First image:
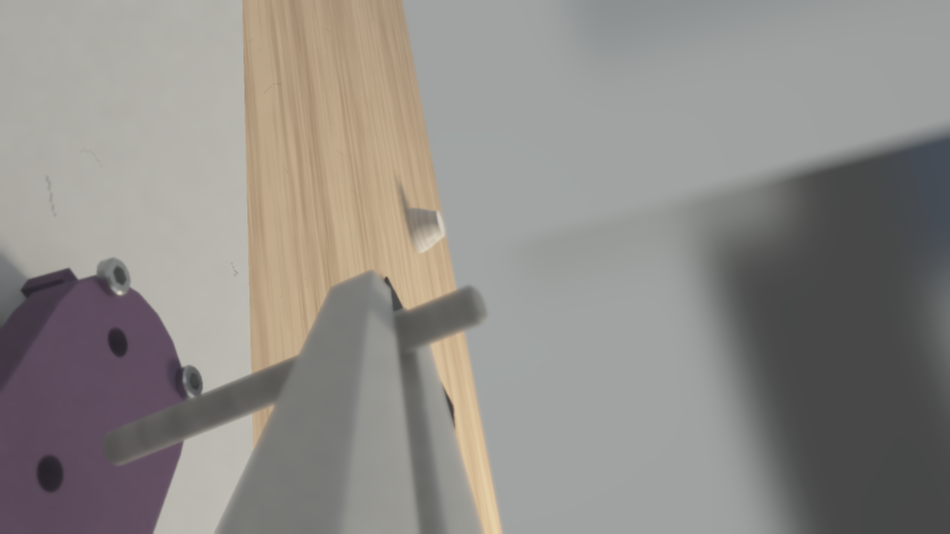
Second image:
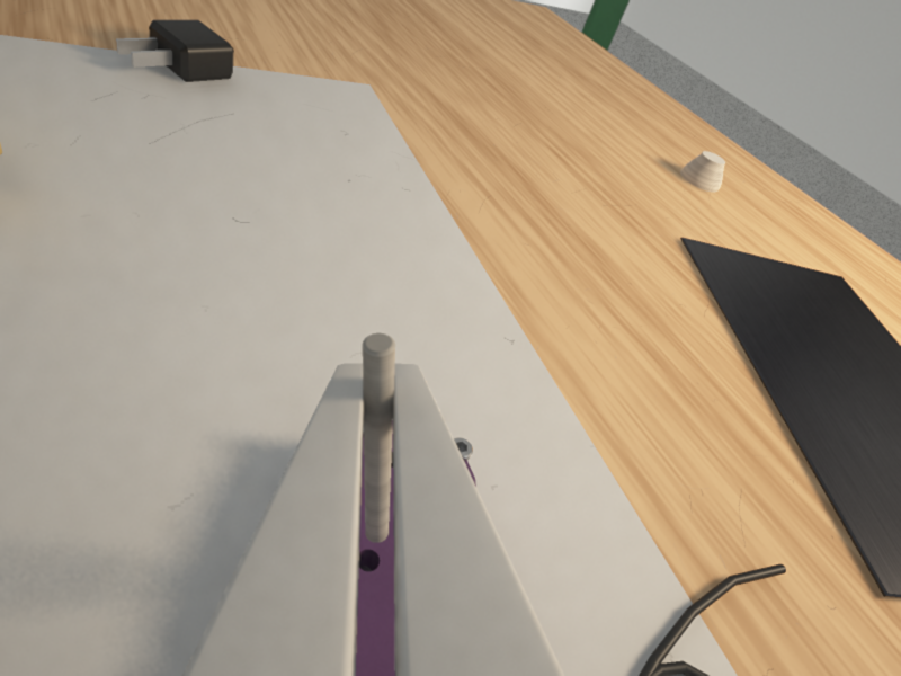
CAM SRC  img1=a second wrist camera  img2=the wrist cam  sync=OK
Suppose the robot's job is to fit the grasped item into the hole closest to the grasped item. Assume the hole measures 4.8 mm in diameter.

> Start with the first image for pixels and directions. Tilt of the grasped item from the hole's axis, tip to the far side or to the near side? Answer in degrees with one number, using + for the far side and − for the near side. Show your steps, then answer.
If it were straight, the grasped item would be seen about 55° from end-on
It's seen about 47° from end-on
Its back end leans 55 - 47 = 8° to the near side, so its tip points to the far side
Answer: 8
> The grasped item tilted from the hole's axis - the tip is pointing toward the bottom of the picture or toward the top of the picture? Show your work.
Tip at (113,449)
50 mm back along its center line: (455,312)
If it were straight, that would be at (485,358)
The difference has a component of 49.5 px toward the top of the picture
At about 8.66 px/mm, that's 49.5 / 8.66 = 5.7 mm
Its back end leans asin(5.7 / 50) = 7° that way, so its tip points toward the bottom of the picture
Answer: Down
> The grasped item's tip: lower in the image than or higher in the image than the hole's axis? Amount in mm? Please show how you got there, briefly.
Tip at (113,449), hole at (50,473)
Gap along the axis ≈ 8.6 mm
Pushed straight in, it lands at (54,463)
Its miss has a component of 9.0 px toward the top of the picture
Scale that way ≈ 7.8 px/mm
Offset = 9.0 / 7.8 = 1.2 mm
Answer: Higher, 1.2 mm
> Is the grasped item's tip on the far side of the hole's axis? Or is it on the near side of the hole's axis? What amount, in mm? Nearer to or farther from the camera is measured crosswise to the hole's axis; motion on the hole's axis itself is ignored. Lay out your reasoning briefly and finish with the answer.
The first image: tip at (113,449), hole at (50,473)
The second image: tip at (376,533), hole at (368,560)
Let g be the gap along the axis, d the offset away from the first image's camera, and s the offset downward in the first image
s ≈ -1.2 mm
In the first image it looks 7.3 mm out along the axis: 0.78 g + 0.62 d = 7.3
In the second image it looks -0.5 mm across the axis (right is positive): 0.52 d + 0.85 s = -0.5
Solving: g = 8.6 mm, d = 1.0 mm
Answer: Far side, 1.0 mm
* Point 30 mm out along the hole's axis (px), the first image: (264,421)
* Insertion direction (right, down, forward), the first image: [-0.96, 0.25, 0.13]
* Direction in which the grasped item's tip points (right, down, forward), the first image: [-0.89, 0.37, 0.27]
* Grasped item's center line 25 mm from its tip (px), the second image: (377,460)
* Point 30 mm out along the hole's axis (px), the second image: (401,480)
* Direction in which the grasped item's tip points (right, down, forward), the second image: [-0.09, 0.72, 0.69]
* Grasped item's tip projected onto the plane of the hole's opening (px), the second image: (368,553)
